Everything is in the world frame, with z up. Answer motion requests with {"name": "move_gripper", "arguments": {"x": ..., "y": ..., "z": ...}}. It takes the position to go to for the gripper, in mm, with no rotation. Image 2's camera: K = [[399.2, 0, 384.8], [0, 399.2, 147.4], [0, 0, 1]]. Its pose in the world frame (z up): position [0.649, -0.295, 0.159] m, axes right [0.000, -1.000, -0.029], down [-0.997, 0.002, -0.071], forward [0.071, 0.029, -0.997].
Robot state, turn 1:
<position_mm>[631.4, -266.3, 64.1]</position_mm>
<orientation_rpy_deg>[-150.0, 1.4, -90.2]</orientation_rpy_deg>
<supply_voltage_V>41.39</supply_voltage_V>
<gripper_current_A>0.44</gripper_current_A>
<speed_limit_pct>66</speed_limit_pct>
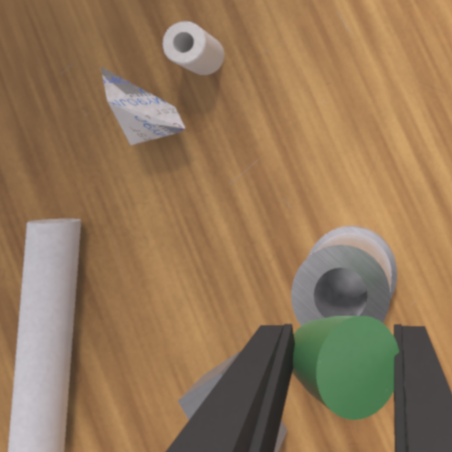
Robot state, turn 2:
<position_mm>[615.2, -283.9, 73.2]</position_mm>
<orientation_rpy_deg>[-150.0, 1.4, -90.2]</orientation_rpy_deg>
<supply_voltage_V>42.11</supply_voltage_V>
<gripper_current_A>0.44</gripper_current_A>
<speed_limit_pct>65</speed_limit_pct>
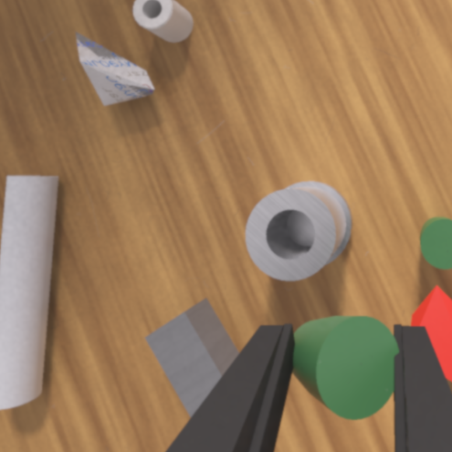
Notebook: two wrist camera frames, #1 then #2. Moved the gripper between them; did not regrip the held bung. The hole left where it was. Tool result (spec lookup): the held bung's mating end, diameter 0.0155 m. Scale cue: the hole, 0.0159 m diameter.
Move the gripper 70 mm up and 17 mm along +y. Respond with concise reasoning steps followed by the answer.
Now at [615.2, -283.9, 73.2]
Move by [0.0, 17.0, 70.0]
x: 615.2 + 0.0 = 615.2
y: -283.9 + 17.0 = -266.9
z: 73.2 + 70.0 = 143.2
Answer: {"name": "move_gripper", "arguments": {"x": 615.2, "y": -266.9, "z": 143.2}}

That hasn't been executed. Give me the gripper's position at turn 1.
[631.4, -266.3, 64.1]
